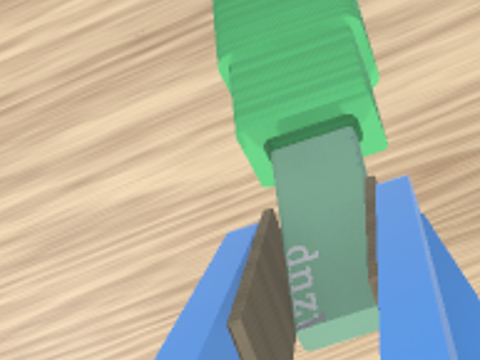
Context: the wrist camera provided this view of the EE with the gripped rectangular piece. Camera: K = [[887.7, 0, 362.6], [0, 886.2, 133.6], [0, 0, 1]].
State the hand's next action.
It's lined up and straight, so push it straight in.

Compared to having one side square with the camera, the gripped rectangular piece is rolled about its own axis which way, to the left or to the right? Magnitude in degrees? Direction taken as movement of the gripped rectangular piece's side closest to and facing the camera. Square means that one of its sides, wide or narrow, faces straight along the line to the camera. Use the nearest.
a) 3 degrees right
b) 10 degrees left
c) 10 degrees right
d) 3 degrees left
b

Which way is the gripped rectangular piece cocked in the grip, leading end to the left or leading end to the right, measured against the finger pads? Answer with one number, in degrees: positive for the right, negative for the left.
0

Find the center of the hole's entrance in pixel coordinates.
[313, 141]

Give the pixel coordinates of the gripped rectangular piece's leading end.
[315, 149]

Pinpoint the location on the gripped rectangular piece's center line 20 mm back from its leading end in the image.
[332, 237]

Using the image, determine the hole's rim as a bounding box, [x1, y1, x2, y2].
[259, 110, 366, 171]

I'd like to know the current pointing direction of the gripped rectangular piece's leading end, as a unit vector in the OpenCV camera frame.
[-0.17, -0.67, 0.73]

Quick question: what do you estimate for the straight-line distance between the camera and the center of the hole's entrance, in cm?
15.3 cm

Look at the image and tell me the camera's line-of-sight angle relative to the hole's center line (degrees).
43

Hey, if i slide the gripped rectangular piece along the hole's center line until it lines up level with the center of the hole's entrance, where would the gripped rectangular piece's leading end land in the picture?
[314, 141]
